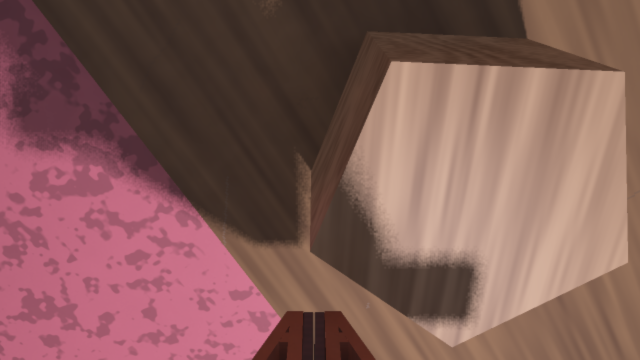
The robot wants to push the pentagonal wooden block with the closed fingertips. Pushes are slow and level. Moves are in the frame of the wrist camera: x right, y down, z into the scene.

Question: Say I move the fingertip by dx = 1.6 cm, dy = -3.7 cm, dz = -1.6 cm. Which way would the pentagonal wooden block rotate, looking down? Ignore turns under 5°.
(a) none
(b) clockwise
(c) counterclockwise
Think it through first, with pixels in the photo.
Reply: The push goes from [313, 336] to [388, 188].
In the photo, it goes mostly up.
The center of mass is at [451, 169]. Projected to the push's height, it's at [462, 185].
The push's line passes left of the center of mass.
Pushing up, left of the center of mass, turns it clockwise.
Answer: b
